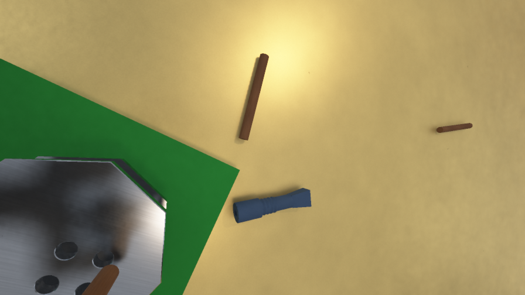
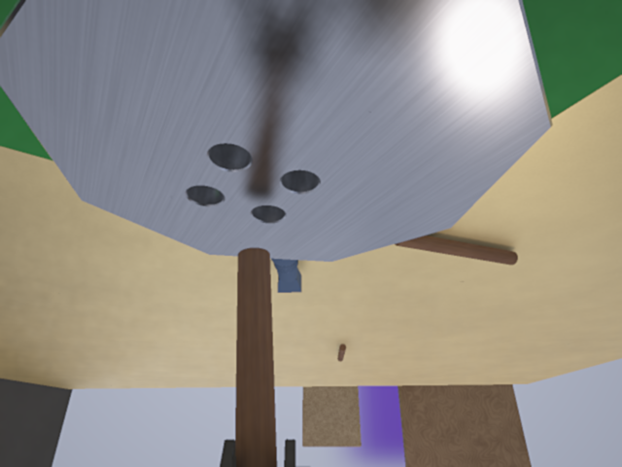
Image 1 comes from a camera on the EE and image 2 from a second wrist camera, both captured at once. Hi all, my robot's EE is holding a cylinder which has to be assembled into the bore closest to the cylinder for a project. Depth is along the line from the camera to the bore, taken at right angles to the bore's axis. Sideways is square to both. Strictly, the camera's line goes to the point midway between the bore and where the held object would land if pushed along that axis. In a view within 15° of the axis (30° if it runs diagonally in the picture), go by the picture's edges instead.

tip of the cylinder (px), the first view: [109, 273]
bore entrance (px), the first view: [103, 259]
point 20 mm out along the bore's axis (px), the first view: [87, 285]
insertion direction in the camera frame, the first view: [-0.40, 0.00, 0.92]
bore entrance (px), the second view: [268, 214]
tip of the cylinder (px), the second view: [254, 255]
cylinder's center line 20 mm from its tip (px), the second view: [254, 345]
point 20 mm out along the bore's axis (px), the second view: [263, 300]
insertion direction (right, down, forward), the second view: [0.00, -0.89, 0.46]
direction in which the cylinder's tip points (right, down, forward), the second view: [-0.08, -0.86, 0.50]
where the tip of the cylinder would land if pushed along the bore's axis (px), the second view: [256, 222]
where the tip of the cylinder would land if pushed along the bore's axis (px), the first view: [113, 263]

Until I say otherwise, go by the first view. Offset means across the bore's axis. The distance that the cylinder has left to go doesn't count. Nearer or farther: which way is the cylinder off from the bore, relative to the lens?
Farther

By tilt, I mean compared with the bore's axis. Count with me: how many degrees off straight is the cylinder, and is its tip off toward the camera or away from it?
3 degrees, away from the camera.

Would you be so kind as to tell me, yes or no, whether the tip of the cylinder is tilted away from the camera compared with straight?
Yes

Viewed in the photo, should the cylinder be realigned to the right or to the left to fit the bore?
Left

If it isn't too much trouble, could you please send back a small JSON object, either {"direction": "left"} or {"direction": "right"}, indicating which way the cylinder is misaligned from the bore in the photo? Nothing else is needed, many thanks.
{"direction": "right"}

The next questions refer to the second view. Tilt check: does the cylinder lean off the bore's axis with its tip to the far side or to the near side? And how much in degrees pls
3 deg to the far side

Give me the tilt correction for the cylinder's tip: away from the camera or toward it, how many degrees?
Toward the camera, 3°
